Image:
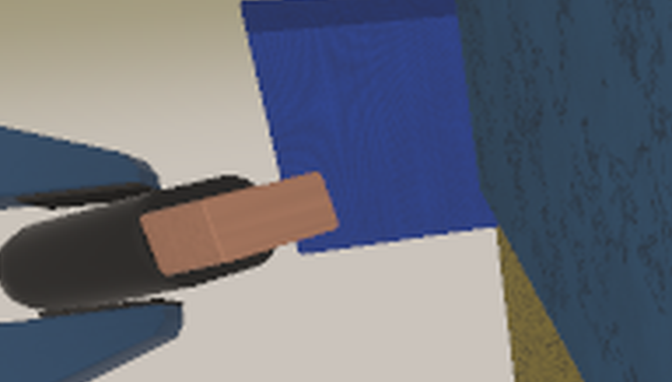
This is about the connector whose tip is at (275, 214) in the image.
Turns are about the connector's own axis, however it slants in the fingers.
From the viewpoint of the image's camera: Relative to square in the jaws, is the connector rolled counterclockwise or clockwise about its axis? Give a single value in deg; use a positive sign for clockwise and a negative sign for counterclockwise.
-15

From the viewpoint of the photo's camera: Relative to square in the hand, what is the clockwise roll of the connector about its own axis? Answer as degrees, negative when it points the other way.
-15

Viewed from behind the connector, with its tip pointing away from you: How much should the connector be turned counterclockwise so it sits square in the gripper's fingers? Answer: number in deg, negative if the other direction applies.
15
